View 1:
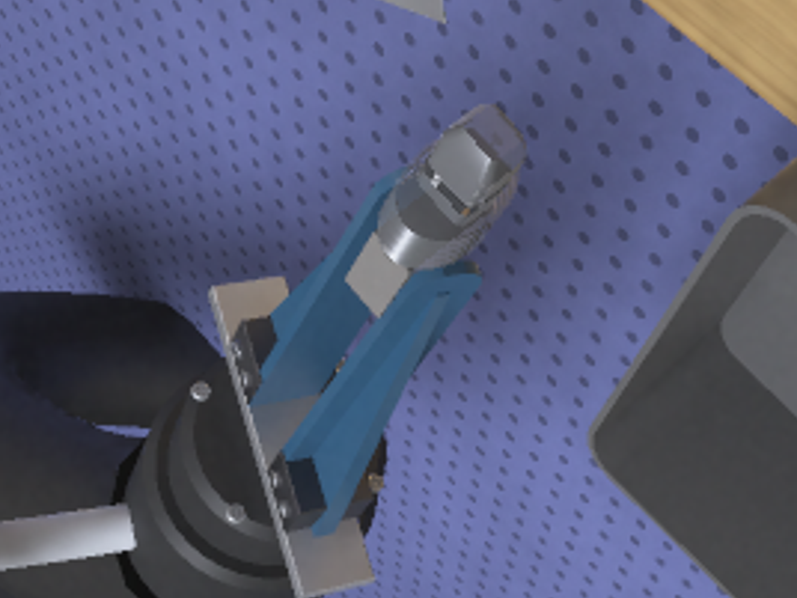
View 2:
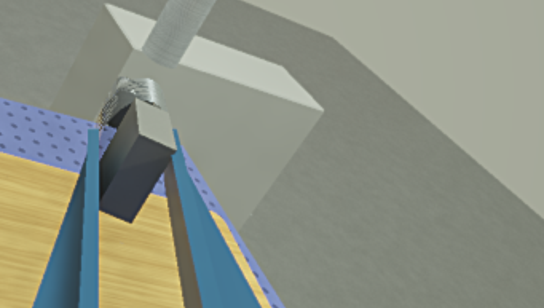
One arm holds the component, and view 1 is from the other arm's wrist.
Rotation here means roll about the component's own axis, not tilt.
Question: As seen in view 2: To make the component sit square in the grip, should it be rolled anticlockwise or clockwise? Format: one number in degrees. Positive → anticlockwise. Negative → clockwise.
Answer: 26

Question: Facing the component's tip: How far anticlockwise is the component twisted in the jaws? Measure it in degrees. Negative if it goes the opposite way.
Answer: 26

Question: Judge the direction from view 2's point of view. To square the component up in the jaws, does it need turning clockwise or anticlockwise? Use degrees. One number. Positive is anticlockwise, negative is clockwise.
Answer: 26

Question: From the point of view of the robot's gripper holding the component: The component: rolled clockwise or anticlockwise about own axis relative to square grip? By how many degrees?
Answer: Clockwise, 26°
